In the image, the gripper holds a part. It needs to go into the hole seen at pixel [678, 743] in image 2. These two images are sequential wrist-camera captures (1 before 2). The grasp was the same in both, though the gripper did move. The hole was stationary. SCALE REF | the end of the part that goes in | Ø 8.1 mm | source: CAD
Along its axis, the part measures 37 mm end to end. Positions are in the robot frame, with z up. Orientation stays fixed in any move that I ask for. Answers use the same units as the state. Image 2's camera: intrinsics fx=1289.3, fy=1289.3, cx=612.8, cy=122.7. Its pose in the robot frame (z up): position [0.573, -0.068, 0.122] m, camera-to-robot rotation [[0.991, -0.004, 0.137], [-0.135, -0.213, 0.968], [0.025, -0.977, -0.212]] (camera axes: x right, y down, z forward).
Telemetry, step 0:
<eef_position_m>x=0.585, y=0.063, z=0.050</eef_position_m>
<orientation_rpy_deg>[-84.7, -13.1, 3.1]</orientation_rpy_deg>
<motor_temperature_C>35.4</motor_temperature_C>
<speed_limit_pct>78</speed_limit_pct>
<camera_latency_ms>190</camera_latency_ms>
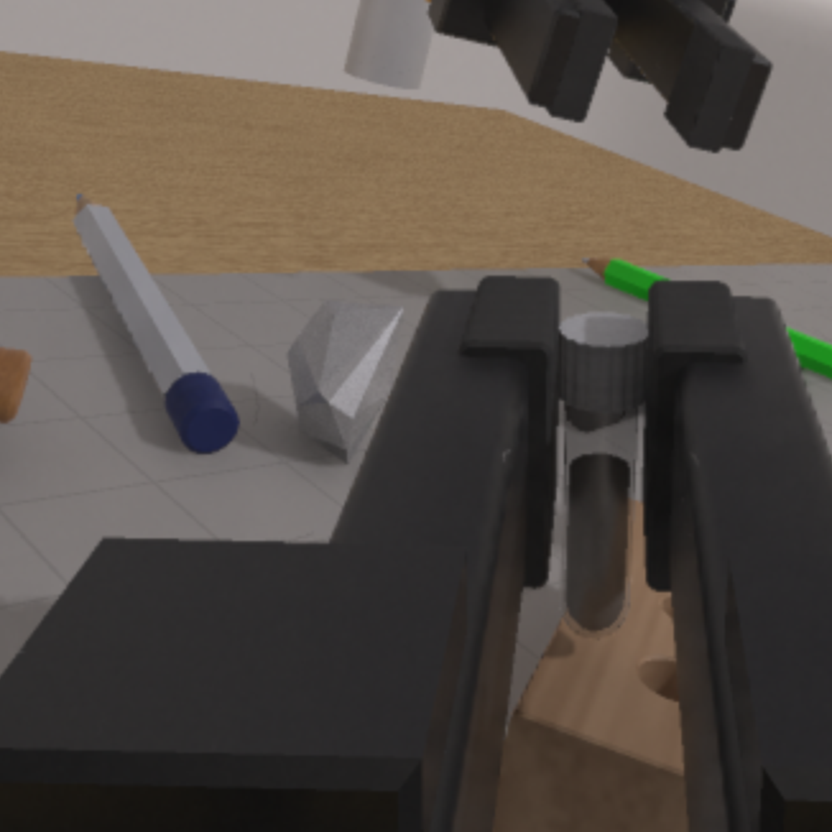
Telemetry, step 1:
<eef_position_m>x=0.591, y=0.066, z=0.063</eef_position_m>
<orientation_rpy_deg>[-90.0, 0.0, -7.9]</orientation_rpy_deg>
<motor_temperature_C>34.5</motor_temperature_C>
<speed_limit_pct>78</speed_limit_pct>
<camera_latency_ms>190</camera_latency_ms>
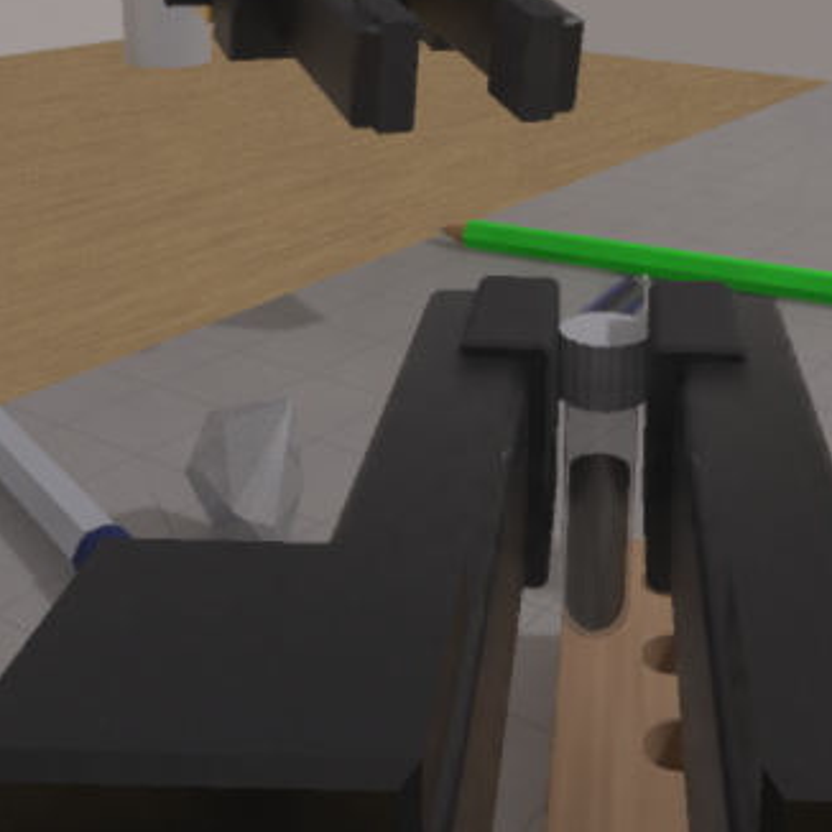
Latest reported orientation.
[-90.0, 0.0, -7.9]
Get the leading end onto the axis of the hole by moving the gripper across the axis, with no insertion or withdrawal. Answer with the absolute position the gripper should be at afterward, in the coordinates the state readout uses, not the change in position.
x=0.601, y=0.066, z=0.063
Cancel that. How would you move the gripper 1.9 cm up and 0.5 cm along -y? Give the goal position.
x=0.591, y=0.061, z=0.082
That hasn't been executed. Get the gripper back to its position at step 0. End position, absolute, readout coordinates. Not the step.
x=0.585, y=0.063, z=0.050
